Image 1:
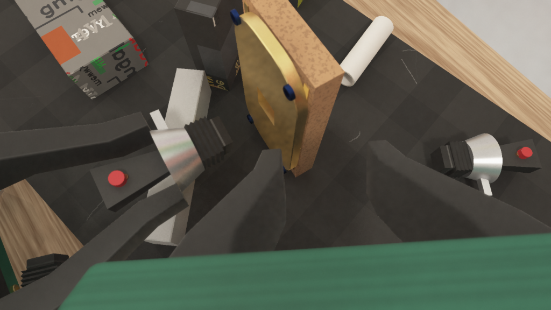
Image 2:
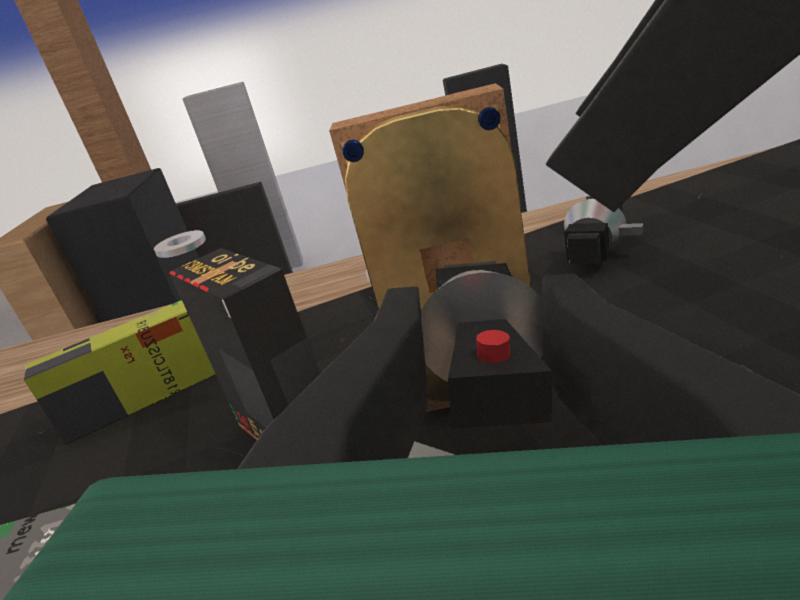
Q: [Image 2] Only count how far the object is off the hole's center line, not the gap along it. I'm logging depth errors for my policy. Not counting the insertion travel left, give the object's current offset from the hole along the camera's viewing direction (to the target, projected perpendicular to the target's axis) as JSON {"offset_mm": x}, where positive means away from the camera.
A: {"offset_mm": -3.6}
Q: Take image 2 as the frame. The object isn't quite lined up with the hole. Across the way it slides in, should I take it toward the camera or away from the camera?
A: away
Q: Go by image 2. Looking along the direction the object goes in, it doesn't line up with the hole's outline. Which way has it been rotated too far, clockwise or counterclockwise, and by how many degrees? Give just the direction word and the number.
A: clockwise 7
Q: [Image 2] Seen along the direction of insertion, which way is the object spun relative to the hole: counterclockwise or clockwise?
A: It's spun clockwise.
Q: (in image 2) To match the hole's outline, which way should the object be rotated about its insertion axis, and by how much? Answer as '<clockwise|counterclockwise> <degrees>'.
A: counterclockwise 7
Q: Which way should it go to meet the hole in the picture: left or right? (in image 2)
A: Left
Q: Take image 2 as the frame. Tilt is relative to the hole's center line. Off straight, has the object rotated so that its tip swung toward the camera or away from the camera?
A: Away from the camera
